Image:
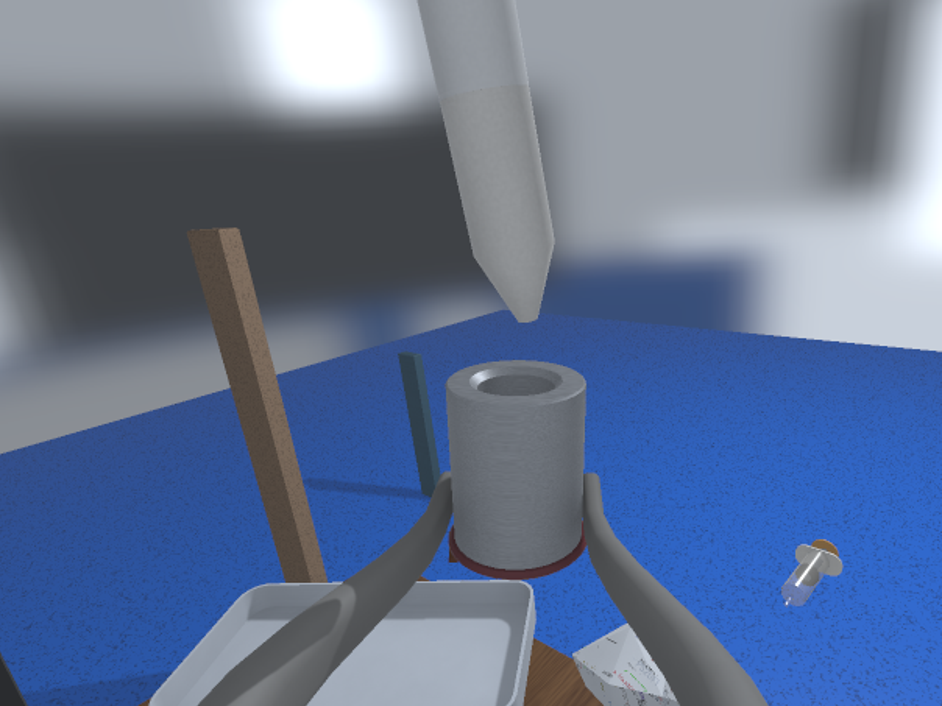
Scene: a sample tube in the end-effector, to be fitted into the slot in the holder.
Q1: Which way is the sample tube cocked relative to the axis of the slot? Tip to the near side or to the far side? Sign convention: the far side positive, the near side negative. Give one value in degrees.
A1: 1
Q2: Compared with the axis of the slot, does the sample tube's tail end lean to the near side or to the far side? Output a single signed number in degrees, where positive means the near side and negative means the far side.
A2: 1
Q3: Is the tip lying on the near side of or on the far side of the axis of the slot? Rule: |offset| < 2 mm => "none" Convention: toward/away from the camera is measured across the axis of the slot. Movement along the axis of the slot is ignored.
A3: Near side
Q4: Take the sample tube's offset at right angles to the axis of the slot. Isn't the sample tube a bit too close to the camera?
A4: Yes
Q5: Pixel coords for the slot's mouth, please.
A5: x=516, y=380
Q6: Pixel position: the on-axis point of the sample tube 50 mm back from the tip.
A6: x=471, y=29
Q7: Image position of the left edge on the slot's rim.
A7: x=476, y=380
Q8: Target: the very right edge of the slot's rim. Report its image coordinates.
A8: x=555, y=379
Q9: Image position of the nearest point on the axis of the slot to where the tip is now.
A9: x=515, y=316
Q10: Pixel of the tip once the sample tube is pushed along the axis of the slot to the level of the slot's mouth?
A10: x=528, y=385
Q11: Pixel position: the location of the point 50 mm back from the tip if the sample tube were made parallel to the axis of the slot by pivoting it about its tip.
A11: x=525, y=26
